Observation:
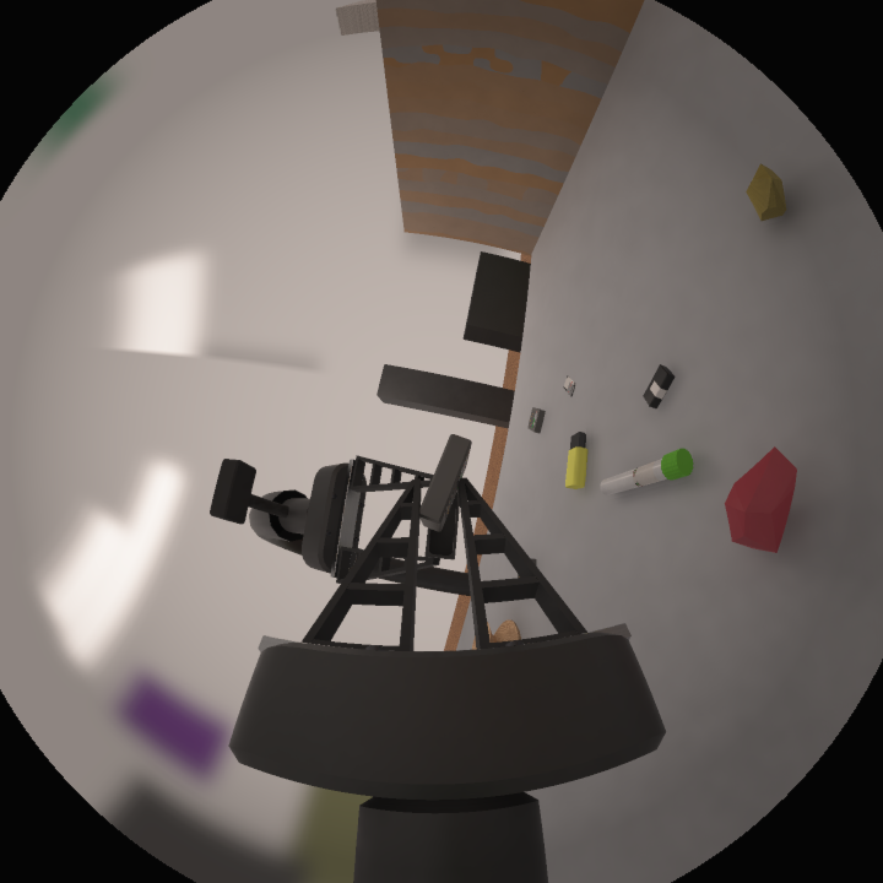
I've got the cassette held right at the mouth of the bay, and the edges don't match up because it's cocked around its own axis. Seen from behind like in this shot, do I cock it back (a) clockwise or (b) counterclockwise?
b

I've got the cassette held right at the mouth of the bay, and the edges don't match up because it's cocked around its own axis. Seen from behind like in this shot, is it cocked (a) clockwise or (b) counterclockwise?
a

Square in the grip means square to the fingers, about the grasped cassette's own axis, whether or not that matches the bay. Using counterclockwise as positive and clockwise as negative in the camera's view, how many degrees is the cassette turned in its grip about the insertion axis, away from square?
-23°

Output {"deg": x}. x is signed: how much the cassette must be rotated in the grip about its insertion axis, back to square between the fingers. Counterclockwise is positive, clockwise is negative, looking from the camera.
{"deg": 23}

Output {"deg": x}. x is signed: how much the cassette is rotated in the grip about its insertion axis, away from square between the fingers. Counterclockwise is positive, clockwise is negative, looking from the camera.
{"deg": -23}

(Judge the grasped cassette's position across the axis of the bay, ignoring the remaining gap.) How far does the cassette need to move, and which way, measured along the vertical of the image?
11 mm toward the bottom
